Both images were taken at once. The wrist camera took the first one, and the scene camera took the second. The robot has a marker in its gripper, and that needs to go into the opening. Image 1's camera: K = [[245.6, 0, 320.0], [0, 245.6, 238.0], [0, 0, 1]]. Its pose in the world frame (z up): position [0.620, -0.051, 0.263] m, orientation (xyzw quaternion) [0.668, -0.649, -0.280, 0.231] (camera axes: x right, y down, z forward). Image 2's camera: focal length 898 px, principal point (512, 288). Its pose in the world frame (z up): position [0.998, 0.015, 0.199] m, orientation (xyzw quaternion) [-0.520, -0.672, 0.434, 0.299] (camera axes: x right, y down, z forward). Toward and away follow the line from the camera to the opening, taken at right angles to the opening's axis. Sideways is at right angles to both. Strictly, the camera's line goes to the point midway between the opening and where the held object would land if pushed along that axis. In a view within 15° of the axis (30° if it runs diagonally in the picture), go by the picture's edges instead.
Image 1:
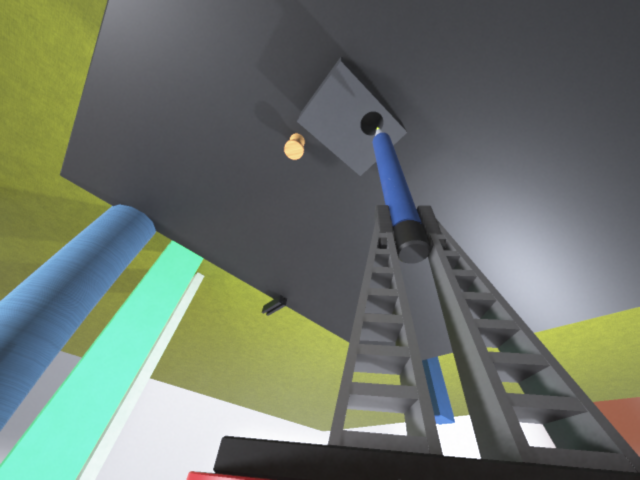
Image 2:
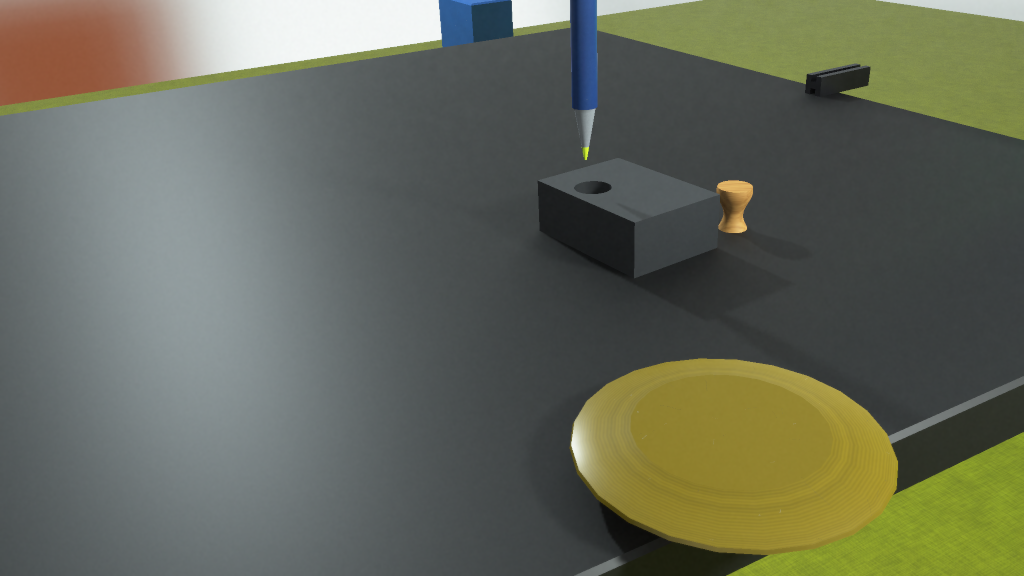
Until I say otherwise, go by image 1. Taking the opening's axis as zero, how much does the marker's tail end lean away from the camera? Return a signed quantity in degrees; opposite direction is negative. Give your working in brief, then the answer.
If it were straight, the marker would be seen about 20° from end-on
It's seen about 20° from end-on
Its tail end leans 20 - 20 = 0°
So: 0

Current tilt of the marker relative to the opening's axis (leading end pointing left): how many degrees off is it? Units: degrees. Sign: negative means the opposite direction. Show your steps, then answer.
Leading end at (377, 128)
50 mm back along its center line: (384, 153)
If it were straight, that would be at (384, 153)
The difference has a component of 0.0 px right
At about 1.54 px/mm, that's 0.0 / 1.54 = 0.0 mm
Its tail end leans asin(0.0 / 50) = 0° that way
So: 0

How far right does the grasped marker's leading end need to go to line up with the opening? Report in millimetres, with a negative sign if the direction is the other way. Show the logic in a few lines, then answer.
Leading end at (377, 128), opening at (371, 123)
Gap along the axis ≈ 16.1 mm
Pushed straight in, it lands at (376, 122)
Its miss has a component of 4.6 px right
Scale that way ≈ 1.19 px/mm
Offset = 4.6 / 1.19 = 3.9 mm
So: -3.9

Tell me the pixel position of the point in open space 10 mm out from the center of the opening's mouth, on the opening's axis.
(372, 127)

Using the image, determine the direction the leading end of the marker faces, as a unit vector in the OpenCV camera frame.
[0.07, -0.67, 0.74]

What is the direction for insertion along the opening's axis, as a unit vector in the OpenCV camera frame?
[0.07, -0.67, 0.74]

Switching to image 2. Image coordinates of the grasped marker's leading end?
(585, 159)

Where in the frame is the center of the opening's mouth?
(592, 187)

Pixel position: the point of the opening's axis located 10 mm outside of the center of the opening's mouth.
(592, 169)

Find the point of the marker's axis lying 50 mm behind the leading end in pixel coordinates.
(584, 65)

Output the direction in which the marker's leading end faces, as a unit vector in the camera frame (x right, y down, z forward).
[0.05, 0.89, 0.44]

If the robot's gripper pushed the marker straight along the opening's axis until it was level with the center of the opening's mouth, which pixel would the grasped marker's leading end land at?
(585, 188)
